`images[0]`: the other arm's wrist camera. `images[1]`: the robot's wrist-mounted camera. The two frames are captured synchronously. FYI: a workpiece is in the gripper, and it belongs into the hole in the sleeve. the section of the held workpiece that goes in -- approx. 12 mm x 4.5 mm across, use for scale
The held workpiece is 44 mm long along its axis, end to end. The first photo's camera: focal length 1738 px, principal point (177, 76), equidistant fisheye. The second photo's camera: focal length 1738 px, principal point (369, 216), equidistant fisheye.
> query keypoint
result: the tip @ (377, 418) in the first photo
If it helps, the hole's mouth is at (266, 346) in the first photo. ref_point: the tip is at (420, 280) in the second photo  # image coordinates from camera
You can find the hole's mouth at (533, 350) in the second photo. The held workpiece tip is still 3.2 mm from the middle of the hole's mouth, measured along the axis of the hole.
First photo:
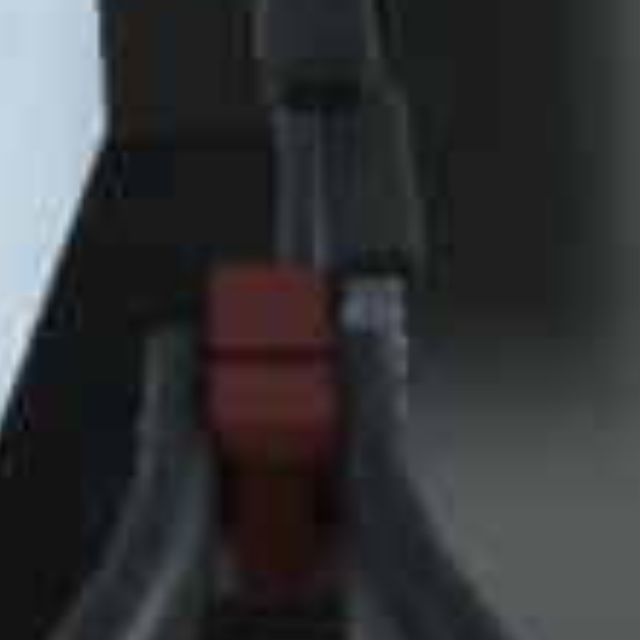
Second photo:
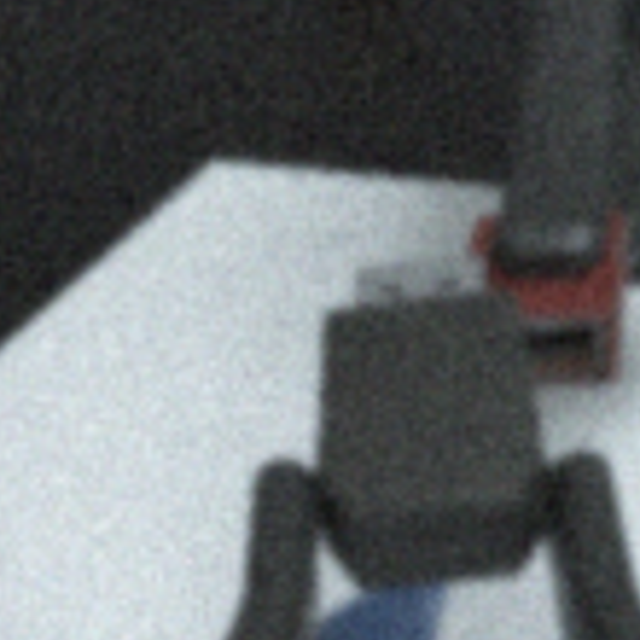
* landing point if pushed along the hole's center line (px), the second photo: (425, 265)

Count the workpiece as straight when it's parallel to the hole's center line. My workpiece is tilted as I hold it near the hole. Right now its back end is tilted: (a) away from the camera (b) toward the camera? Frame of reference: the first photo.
b
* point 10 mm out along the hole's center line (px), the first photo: (263, 284)
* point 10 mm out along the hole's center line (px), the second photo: (523, 403)
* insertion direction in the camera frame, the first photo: [-0.02, 0.41, -0.91]
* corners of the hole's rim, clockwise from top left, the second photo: (468, 329), (595, 326), (598, 371), (473, 373)

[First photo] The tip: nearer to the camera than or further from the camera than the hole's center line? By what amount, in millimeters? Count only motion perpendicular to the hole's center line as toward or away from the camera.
10.8 mm further

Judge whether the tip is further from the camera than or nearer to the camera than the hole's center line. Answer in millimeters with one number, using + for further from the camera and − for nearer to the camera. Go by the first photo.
10.8

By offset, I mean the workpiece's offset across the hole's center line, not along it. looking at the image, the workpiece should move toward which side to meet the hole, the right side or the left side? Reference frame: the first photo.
the left side

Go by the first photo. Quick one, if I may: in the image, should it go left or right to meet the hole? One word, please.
left
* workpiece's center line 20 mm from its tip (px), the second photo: (426, 384)

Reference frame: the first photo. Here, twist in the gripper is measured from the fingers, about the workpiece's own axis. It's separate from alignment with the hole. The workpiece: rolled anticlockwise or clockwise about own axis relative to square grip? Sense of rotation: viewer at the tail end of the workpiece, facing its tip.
anticlockwise

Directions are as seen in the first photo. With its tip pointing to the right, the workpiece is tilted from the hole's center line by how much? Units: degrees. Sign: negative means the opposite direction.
-2

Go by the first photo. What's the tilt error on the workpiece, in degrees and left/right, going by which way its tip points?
2° left
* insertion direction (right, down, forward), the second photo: [0.18, -0.44, 0.88]
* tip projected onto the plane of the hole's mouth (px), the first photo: (380, 440)

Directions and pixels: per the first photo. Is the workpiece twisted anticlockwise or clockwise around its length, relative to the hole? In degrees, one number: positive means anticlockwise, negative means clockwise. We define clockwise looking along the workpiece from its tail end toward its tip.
0

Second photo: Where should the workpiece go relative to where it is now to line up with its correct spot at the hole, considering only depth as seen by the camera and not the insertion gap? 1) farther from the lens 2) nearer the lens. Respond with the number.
1

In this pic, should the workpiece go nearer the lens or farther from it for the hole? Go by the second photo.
Farther
